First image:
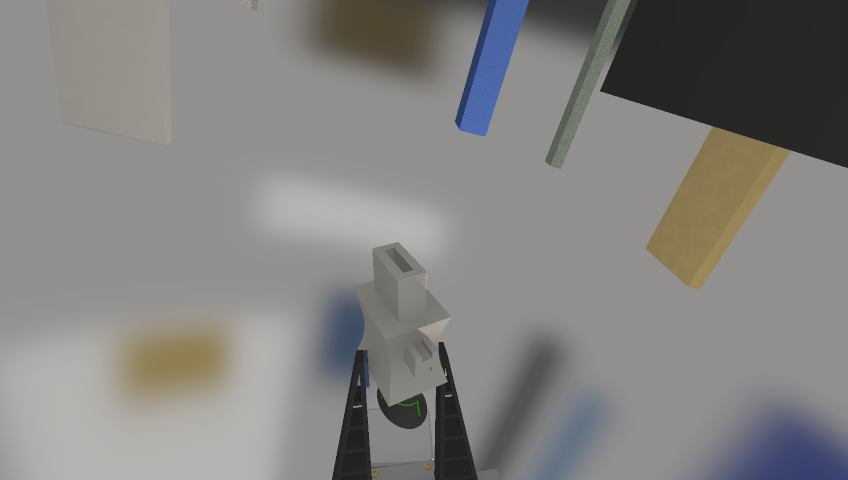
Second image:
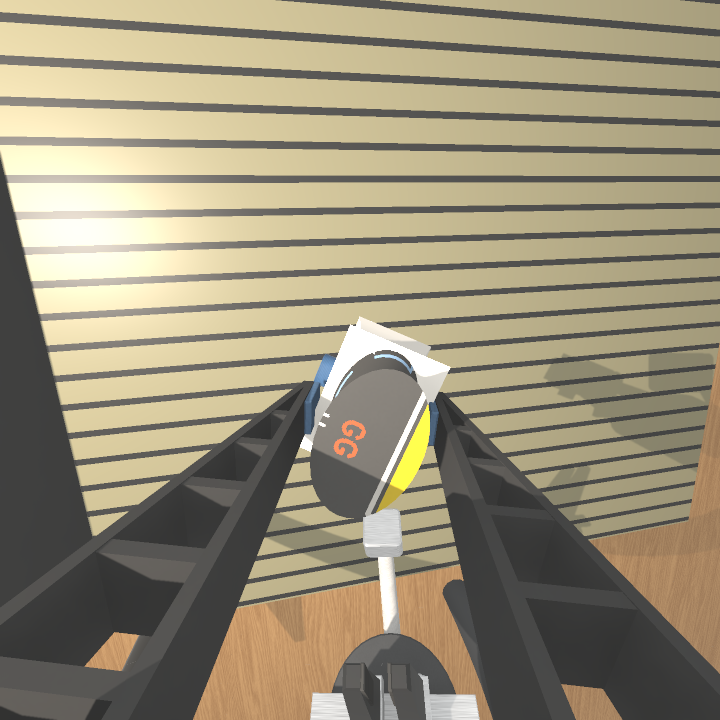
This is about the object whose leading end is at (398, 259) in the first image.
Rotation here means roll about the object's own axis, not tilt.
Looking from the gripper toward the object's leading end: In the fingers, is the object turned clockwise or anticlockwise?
Clockwise
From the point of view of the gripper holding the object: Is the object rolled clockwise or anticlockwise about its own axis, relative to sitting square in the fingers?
Clockwise
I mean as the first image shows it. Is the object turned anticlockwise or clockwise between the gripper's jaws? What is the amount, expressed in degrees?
Anticlockwise, 18.8 degrees
